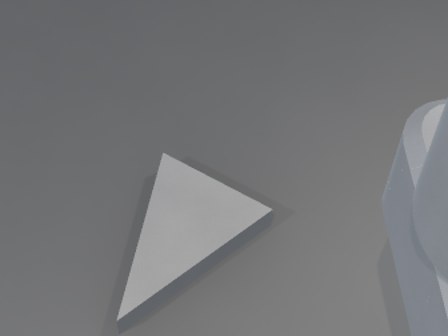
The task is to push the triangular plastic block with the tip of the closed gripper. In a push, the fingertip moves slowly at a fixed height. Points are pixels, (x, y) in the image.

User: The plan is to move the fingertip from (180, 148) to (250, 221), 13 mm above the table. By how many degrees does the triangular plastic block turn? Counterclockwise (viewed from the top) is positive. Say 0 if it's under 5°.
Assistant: -15
